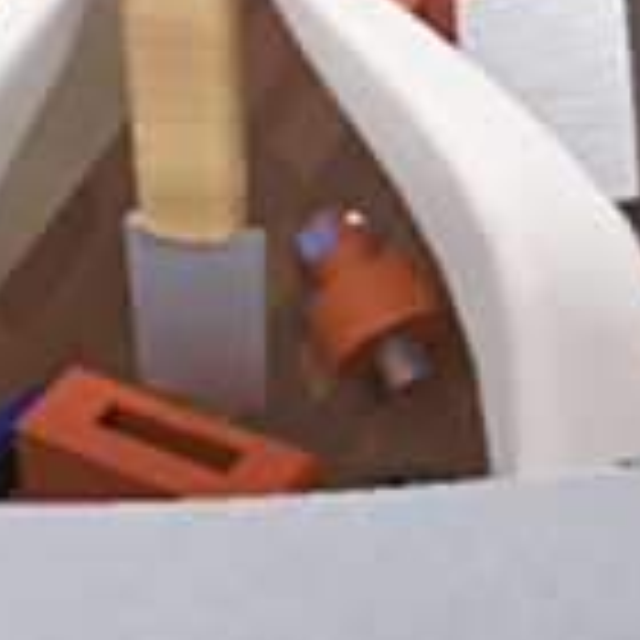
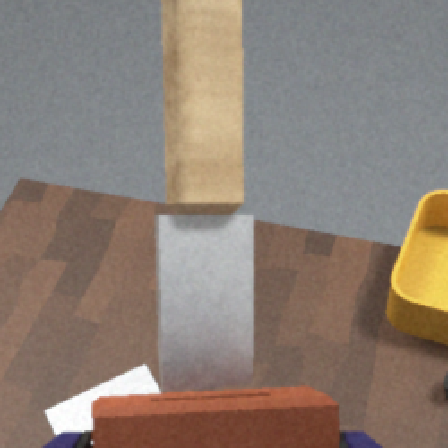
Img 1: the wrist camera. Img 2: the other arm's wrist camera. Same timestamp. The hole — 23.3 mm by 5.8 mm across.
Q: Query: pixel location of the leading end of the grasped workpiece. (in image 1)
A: [204, 397]
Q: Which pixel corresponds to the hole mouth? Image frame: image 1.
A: [169, 435]
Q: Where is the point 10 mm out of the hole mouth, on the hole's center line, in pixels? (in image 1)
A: [166, 387]
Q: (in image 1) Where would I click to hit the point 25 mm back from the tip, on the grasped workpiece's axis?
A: [197, 275]
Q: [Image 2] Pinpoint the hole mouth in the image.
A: [212, 395]
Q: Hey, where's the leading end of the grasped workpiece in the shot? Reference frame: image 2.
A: [207, 387]
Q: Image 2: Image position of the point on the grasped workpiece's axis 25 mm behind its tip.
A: [205, 262]
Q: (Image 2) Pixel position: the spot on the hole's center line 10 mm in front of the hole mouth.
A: [211, 343]
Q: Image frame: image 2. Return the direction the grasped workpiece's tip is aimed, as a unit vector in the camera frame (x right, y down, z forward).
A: [0.01, 0.99, 0.14]
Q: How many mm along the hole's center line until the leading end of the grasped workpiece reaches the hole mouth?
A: 0.2 mm
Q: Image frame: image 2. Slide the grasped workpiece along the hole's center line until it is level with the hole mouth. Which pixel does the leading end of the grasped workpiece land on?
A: [207, 388]
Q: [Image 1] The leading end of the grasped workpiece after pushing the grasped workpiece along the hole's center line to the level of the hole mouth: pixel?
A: [204, 398]
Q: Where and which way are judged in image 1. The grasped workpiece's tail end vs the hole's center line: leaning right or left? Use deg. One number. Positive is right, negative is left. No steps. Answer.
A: -1.1
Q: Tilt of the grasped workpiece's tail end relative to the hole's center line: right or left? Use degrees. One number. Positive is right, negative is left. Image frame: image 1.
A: -1.1
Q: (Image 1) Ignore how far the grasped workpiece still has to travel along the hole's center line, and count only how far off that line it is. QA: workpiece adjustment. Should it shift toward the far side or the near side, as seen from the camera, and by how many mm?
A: Near side, 8.0 mm
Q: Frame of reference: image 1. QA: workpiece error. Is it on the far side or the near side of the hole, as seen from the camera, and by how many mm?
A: Far side, 8.0 mm
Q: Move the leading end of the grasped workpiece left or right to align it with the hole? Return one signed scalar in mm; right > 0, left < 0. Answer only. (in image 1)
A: -5.6
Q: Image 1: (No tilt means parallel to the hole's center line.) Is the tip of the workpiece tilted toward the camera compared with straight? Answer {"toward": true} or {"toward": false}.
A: {"toward": false}
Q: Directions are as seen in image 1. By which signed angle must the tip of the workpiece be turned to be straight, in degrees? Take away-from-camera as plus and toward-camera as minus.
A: -2.1°
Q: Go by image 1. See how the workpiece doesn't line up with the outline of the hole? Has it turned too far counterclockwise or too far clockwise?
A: counterclockwise
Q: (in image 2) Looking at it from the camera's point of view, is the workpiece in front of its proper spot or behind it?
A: behind
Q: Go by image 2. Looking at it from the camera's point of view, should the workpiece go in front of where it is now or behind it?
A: front
